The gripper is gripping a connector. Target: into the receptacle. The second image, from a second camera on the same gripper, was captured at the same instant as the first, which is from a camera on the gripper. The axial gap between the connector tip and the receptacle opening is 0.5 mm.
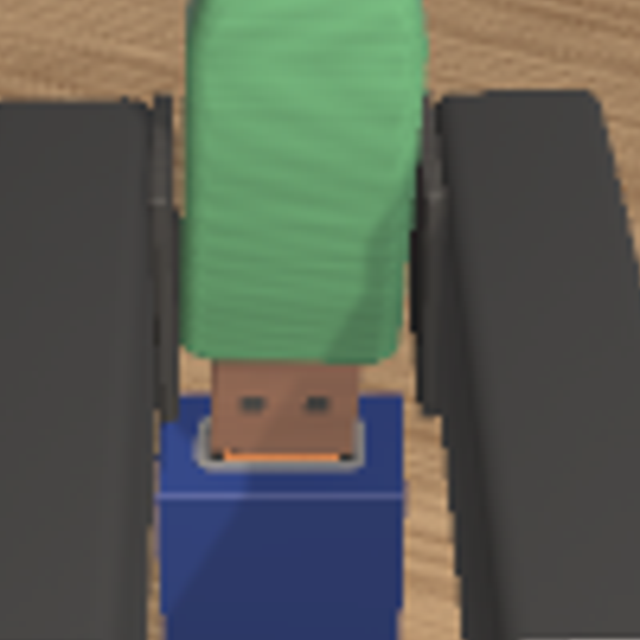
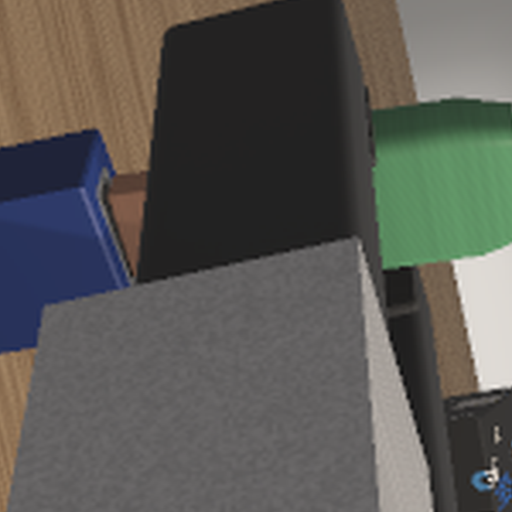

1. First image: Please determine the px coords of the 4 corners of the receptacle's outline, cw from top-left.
[209, 423], [354, 423], [354, 461], [207, 461]

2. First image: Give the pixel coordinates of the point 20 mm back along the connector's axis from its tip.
[293, 249]

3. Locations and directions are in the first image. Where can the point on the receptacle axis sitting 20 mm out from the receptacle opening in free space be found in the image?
[278, 254]

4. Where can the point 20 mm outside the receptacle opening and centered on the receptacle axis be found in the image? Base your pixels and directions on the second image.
[282, 196]

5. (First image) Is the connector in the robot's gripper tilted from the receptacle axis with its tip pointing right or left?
Left

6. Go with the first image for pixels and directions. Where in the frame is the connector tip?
[281, 437]

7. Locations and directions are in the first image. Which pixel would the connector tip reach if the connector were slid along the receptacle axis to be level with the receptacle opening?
[281, 442]

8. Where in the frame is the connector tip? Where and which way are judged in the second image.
[122, 226]

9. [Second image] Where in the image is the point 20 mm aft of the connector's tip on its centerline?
[288, 203]

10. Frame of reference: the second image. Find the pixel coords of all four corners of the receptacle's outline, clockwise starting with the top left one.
[105, 174], [137, 257], [131, 280], [99, 196]

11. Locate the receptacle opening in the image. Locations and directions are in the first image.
[281, 442]

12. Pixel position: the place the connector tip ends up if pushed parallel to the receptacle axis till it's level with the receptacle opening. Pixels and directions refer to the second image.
[118, 227]

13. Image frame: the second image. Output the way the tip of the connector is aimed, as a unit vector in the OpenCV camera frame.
[-0.97, 0.15, 0.20]

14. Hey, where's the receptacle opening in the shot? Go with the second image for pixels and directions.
[118, 227]
